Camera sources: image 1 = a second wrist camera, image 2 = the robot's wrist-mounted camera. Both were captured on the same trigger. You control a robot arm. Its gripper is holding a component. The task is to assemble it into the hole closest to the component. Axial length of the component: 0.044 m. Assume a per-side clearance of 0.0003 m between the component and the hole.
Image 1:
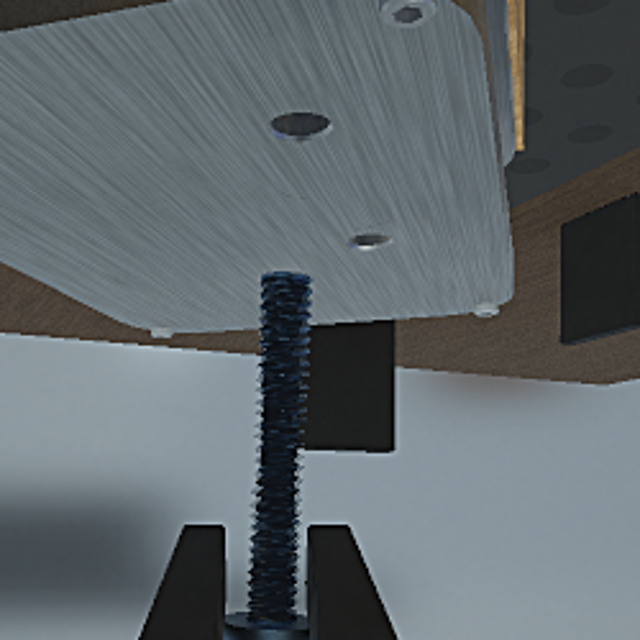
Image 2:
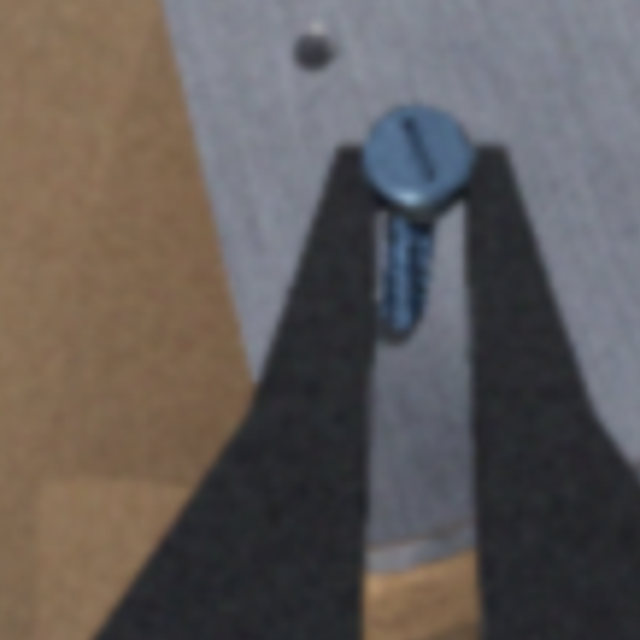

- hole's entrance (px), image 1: (300, 127)
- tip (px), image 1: (287, 276)
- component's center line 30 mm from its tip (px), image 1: (274, 550)
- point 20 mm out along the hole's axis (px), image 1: (299, 308)
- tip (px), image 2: (403, 306)
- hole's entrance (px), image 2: (394, 318)
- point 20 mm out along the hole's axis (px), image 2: (391, 275)
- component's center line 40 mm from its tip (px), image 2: (416, 165)
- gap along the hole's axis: 17.3 mm
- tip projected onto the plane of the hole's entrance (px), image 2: (405, 341)
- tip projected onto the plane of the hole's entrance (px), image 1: (287, 114)

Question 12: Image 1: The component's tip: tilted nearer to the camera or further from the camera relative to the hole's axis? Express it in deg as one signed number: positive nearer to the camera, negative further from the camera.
5

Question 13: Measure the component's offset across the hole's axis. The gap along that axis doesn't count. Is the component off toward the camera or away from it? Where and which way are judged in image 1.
toward

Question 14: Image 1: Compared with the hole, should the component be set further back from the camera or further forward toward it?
Further back

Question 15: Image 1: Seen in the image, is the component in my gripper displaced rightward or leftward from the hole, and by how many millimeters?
Leftward, 1.4 mm

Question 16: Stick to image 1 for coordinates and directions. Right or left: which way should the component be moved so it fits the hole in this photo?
right

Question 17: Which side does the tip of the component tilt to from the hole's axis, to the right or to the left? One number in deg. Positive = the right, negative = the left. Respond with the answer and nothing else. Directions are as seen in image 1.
3
